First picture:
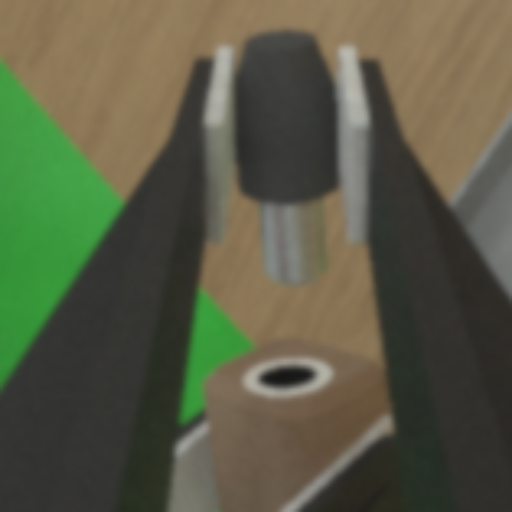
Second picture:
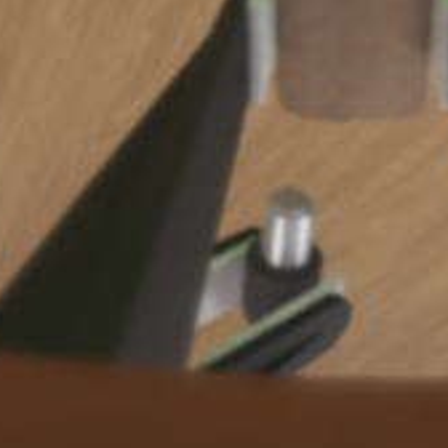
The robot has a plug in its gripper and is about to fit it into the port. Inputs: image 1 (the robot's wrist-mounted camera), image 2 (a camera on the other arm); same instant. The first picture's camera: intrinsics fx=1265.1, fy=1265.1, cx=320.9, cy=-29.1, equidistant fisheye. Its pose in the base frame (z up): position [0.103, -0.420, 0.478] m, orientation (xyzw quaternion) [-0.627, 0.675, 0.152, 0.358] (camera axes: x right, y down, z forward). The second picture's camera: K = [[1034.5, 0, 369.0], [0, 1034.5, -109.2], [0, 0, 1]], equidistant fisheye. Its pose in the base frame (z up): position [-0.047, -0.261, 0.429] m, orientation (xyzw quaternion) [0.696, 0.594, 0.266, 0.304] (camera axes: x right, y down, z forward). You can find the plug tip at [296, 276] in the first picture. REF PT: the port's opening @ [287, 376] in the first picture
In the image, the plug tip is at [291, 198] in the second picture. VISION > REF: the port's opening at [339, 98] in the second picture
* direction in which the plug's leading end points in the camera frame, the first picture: [0.06, 0.97, 0.22]
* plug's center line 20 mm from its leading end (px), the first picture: [287, 141]
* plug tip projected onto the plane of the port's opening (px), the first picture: [309, 399]

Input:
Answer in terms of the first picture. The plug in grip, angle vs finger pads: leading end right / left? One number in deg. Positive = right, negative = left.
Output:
4
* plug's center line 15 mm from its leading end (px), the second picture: [284, 260]

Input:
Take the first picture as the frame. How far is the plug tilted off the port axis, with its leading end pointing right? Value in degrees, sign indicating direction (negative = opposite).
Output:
-1
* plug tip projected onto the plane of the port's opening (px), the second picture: [289, 111]
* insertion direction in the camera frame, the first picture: [0.09, 0.99, 0.11]
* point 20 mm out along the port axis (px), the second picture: [338, 187]

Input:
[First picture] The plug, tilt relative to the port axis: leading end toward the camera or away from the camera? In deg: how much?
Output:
7° away

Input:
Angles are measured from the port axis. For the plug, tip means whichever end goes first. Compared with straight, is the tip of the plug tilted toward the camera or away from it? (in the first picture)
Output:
The tip is tilted 7° away from the camera.

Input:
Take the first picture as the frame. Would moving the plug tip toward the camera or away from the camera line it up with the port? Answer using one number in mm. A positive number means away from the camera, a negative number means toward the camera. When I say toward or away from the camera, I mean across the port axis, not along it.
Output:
8.7

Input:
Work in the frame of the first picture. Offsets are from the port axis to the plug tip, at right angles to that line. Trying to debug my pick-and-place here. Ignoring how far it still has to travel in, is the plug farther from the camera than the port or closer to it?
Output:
Closer
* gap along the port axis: 19.1 mm

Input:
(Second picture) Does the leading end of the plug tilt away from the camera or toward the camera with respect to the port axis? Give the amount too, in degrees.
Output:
3° away

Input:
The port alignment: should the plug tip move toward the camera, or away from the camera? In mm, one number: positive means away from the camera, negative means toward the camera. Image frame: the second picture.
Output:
3.6

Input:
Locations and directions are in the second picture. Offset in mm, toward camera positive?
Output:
3.6 mm
